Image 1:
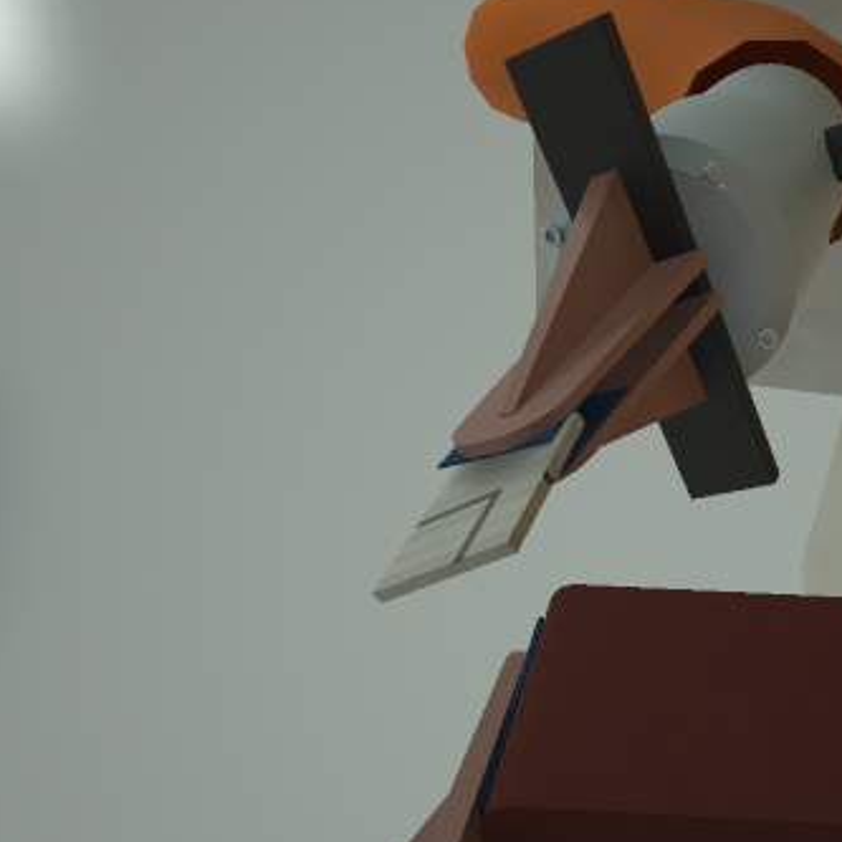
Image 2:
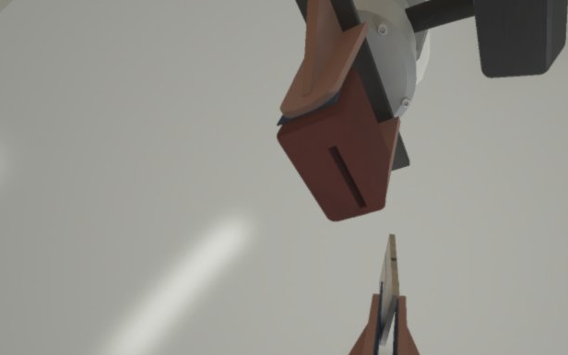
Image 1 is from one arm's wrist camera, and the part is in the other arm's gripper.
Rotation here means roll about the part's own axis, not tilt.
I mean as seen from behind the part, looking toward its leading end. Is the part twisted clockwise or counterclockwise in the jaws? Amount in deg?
Clockwise, 7°

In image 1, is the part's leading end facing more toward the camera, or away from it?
Toward

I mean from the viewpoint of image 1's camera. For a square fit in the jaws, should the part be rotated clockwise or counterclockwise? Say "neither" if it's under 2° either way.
Clockwise
